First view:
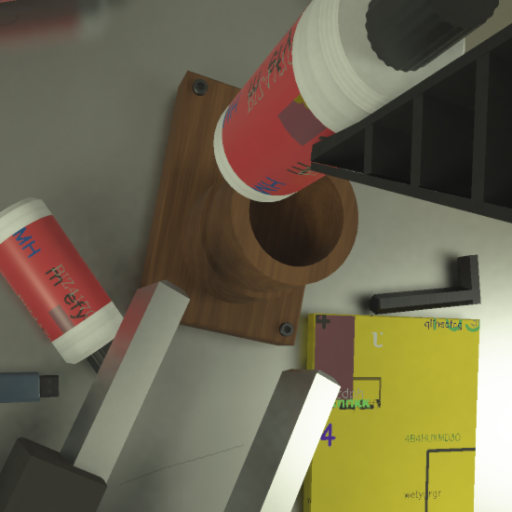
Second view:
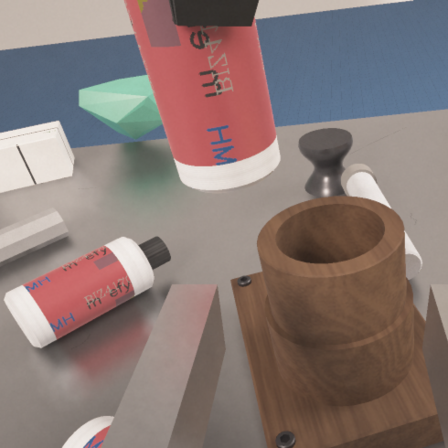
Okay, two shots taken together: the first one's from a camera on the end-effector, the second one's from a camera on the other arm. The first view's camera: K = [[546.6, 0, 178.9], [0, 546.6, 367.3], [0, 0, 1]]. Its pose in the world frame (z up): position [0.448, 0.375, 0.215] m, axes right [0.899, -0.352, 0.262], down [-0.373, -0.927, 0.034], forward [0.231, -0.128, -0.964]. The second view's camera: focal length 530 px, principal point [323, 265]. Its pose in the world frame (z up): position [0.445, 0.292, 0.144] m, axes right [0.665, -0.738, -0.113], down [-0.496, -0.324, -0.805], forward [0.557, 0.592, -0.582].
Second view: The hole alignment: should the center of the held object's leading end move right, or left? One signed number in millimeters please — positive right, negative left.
+23.4

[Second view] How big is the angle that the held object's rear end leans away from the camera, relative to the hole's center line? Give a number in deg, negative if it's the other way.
-1

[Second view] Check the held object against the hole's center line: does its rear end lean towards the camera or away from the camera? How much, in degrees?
1° towards
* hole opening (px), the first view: [297, 214]
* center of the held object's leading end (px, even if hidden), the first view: [261, 151]
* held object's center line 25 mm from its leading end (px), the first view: [308, 109]
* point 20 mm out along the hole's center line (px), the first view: [333, 196]
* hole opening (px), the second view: [329, 231]
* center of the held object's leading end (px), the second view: [232, 172]
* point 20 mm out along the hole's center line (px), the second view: [321, 167]
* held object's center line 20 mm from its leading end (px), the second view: [213, 96]
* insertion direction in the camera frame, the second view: [0.11, 0.81, 0.58]
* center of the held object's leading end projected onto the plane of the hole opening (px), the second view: [248, 241]
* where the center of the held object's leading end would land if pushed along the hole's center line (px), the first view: [230, 177]
